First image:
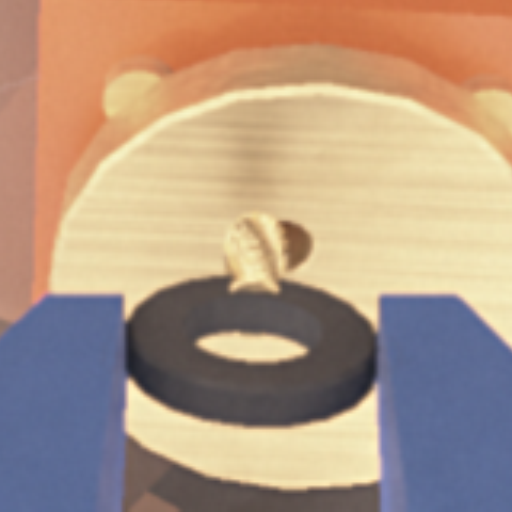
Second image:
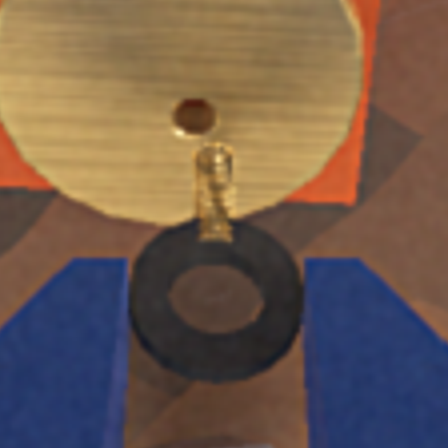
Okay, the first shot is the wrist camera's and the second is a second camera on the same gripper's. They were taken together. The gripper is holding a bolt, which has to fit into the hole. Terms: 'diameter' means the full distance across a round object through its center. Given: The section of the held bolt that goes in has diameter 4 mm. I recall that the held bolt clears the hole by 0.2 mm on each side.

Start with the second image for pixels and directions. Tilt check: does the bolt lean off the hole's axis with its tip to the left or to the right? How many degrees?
1° left
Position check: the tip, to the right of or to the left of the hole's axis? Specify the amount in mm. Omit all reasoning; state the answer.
2 mm right
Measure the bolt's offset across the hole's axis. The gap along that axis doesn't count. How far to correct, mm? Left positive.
2 mm
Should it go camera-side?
Yes.
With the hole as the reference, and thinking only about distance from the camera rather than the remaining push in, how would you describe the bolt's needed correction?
Closer to the camera
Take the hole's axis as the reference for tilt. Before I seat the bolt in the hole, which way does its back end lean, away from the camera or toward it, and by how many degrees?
Away from the camera, by 15 degrees.
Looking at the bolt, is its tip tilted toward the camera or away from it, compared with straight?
toward
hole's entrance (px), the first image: (281, 247)
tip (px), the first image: (255, 240)
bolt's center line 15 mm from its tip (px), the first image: (251, 343)
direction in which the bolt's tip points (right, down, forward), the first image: [0.02, -0.16, 0.99]
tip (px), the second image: (212, 155)
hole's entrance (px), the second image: (194, 118)
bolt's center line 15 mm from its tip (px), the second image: (215, 294)
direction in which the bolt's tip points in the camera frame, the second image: [-0.02, -0.64, 0.77]
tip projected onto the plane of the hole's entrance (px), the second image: (212, 140)
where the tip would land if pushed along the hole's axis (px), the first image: (255, 217)
